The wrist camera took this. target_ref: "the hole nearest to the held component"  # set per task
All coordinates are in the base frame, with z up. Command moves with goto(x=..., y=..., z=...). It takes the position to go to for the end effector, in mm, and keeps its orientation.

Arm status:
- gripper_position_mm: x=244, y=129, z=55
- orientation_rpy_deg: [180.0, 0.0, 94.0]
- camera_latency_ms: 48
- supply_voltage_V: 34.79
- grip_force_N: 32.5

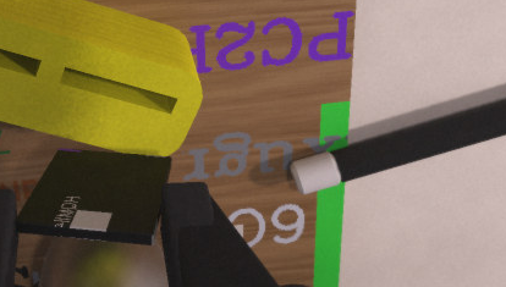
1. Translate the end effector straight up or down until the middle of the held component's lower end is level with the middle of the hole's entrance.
goto(x=244, y=129, z=44)
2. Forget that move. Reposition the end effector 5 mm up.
goto(x=244, y=129, z=60)
